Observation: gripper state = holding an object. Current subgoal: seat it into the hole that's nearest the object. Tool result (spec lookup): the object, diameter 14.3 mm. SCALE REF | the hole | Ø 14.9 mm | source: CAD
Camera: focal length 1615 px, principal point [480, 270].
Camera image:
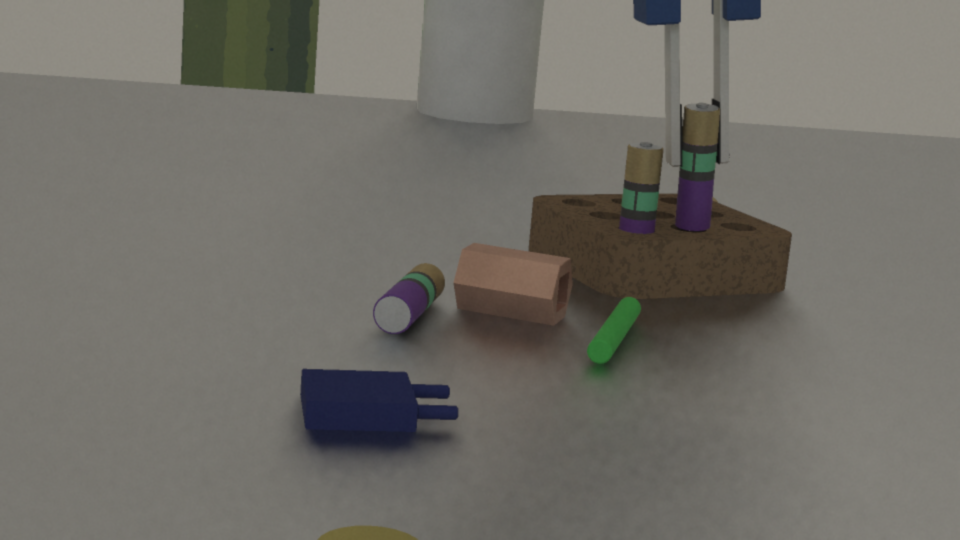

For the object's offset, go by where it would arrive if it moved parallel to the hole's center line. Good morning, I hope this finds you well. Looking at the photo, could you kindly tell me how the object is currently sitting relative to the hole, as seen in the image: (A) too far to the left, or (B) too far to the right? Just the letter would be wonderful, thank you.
B
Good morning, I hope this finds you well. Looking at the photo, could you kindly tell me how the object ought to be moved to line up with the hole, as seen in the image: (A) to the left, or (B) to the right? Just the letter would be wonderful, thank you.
A
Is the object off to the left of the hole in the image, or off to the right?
It's off to the right.
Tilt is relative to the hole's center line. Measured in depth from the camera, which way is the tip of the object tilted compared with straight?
Away from the camera
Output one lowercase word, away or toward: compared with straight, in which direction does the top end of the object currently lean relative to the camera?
toward
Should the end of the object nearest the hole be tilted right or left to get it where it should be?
left
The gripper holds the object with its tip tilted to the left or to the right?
The tip is tilted to the right.
